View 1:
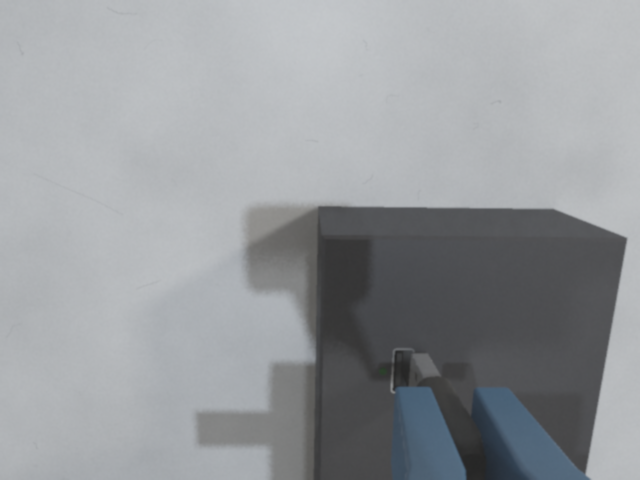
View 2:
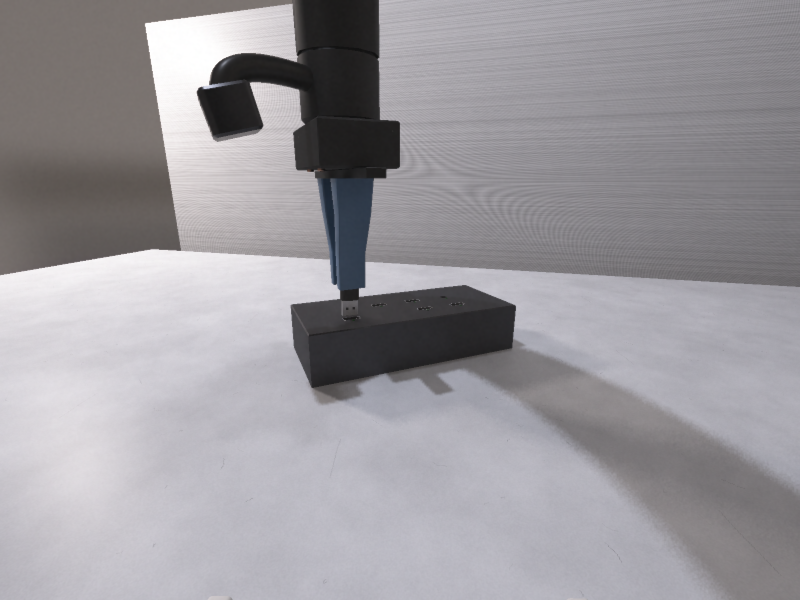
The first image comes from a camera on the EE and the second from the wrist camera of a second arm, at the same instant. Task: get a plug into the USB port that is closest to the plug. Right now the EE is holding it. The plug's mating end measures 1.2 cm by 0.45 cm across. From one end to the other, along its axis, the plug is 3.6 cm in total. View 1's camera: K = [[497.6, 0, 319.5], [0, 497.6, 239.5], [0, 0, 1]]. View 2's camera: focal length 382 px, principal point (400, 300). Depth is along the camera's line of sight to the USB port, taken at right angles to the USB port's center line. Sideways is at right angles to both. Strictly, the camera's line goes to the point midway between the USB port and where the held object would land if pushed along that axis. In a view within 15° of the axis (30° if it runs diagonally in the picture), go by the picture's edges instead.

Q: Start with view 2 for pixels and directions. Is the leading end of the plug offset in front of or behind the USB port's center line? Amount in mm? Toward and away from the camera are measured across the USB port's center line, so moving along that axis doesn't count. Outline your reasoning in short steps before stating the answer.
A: View 2: leading end at (349, 314), USB port at (351, 318)
View 1: leading end at (417, 373), USB port at (402, 370)
Let g be the gap along the axis, d the offset away from view 2's camera, and s the offset to the right in view 2
s ≈ -1.3 mm
In view 2 it looks 2.6 mm out along the axis: 0.95 g + 0.33 d = 2.6
In view 1 it looks 3.6 mm across the axis (right is positive): 0.79 d - 0.61 s = 3.6
Solving: g = 1.5 mm, d = 3.6 mm
=> Behind, 3.6 mm

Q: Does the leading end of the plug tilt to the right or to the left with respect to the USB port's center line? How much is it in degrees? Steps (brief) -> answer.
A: Leading end at (349, 314)
10 mm back along its center line: (349, 302)
If it were straight, that would be at (349, 302)
The difference has a component of 0.3 px to the right
At about 1.31 px/mm, that's 0.3 / 1.31 = 0.2 mm
Its tail end leans asin(0.2 / 10) = 1° that way, so its leading end points to the left
=> Left, 1°

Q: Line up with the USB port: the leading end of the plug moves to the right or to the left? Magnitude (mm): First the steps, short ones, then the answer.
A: Leading end at (349, 314), USB port at (351, 318)
Gap along the axis ≈ 1.5 mm
Pushed straight in, it lands at (349, 316)
Its miss has a component of 1.7 px to the left
Scale that way ≈ 1.31 px/mm
Offset = 1.7 / 1.31 = 1.3 mm
=> Right, 1.3 mm

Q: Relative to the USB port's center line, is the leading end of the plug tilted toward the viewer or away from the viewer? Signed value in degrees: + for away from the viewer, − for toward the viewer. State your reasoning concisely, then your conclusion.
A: If it were straight, the plug would be seen about 71° from end-on
It's seen about 76° from end-on
Its tail end leans 76 - 71 = 5° away from the viewer, so its leading end points toward the viewer
=> -5
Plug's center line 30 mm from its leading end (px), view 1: (458, 451)
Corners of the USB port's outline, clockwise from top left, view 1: (394, 349), (413, 349), (410, 391), (391, 391)
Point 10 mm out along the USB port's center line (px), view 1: (410, 391)
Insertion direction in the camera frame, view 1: [-0.03, -0.25, 0.97]
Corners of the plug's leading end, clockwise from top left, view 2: (341, 314), (356, 313), (358, 315), (343, 316)
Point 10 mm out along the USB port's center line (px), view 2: (351, 305)
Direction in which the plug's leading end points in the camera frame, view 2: [-0.02, 0.98, 0.20]
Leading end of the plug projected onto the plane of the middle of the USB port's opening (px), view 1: (416, 370)

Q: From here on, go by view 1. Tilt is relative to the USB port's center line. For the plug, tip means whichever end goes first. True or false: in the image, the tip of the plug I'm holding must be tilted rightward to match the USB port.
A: True

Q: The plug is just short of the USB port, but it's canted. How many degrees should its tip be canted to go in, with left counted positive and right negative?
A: -3°
